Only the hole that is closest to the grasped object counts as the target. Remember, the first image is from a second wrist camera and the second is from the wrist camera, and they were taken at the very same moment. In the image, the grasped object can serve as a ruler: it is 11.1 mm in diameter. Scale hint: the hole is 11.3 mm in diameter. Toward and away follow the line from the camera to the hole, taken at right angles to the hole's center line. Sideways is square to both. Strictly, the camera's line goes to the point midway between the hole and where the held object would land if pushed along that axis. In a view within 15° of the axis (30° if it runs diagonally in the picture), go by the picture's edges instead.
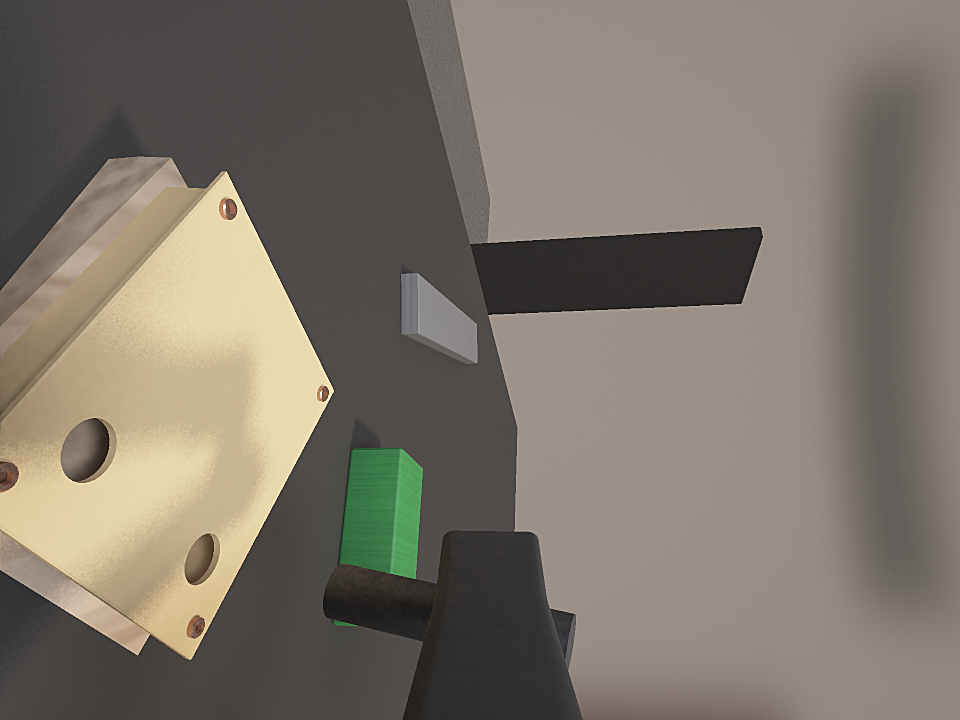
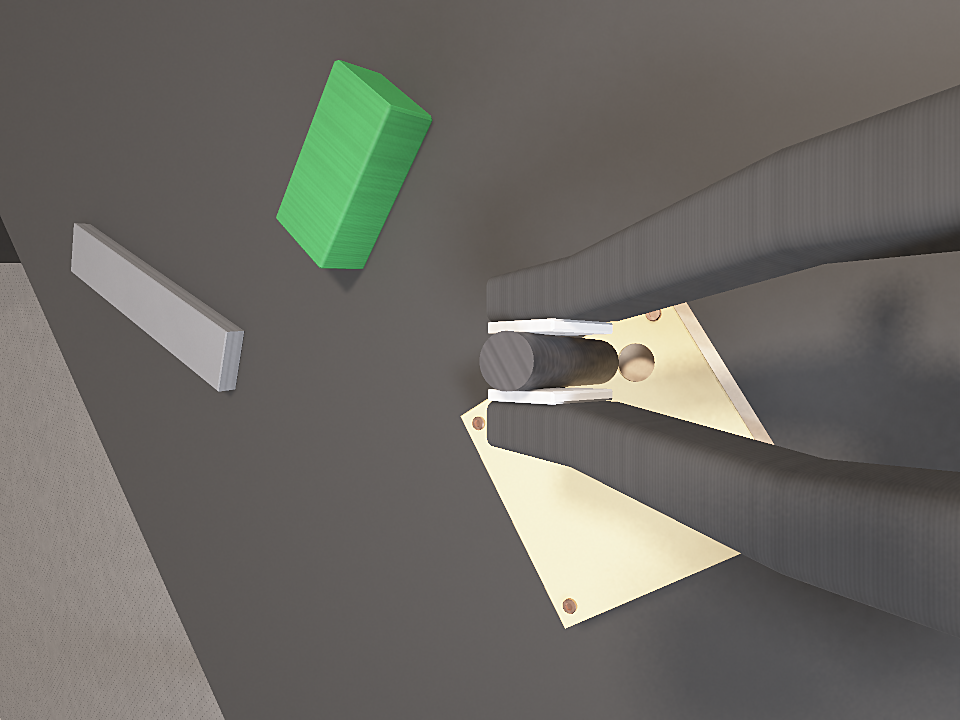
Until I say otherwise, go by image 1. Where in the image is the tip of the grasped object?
(336, 590)
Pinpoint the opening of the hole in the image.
(202, 559)
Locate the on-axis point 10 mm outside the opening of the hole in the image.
(241, 568)
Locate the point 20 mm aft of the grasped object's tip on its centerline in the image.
(426, 611)
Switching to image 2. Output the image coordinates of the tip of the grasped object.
(597, 361)
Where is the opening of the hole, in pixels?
(635, 362)
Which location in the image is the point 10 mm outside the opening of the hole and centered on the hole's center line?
(625, 362)
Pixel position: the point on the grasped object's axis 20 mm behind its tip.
(566, 361)
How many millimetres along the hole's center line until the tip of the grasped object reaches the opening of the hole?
33 mm
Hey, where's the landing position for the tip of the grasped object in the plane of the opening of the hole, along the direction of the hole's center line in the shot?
(635, 362)
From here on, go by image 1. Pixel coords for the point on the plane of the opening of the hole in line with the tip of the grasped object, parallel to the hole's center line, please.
(202, 559)
